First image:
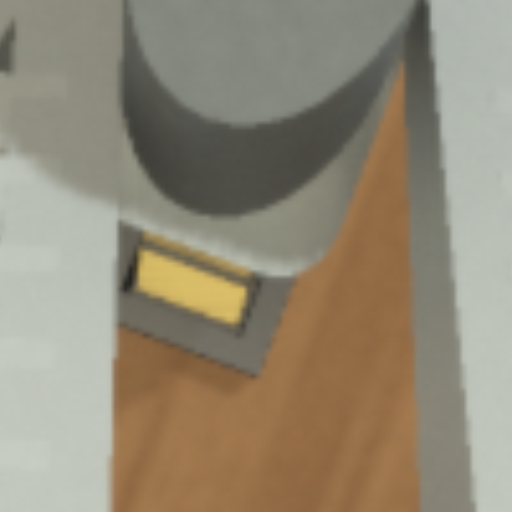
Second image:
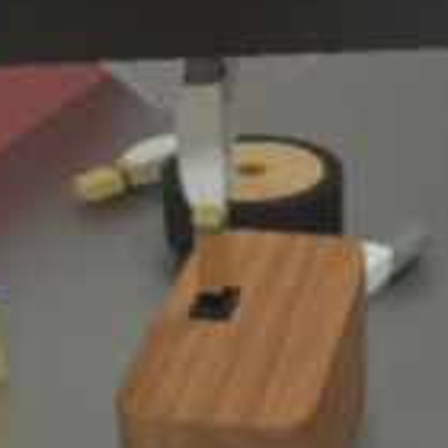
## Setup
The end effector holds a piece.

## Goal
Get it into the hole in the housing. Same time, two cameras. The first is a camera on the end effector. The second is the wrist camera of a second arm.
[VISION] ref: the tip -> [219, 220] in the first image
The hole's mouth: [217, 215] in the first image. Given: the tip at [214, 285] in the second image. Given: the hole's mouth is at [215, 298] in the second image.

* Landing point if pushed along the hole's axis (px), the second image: [215, 299]

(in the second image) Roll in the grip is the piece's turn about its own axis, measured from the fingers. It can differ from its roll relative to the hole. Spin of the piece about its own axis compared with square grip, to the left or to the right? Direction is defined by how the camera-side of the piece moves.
Left

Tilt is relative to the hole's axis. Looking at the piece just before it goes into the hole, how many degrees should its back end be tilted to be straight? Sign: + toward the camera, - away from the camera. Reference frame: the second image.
+5.4°

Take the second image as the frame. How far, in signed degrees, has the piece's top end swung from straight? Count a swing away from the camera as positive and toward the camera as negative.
+5.4°
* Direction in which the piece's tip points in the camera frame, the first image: [0.06, 0.18, 0.98]
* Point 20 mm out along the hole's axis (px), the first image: [226, 177]
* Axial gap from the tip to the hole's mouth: 3.0 mm

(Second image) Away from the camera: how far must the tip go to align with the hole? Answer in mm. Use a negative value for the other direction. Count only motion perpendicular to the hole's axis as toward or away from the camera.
0.4

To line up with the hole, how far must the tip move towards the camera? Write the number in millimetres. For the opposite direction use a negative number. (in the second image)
-0.4
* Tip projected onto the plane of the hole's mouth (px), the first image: [217, 225]
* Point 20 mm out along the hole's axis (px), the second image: [208, 202]

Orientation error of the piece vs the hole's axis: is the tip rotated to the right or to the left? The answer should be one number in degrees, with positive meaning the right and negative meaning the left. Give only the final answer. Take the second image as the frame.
-0.7
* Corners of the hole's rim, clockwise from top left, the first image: [194, 94], [315, 139], [240, 337], [119, 291]
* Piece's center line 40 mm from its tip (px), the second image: [202, 75]

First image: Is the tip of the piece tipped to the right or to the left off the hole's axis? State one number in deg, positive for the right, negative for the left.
-1.2
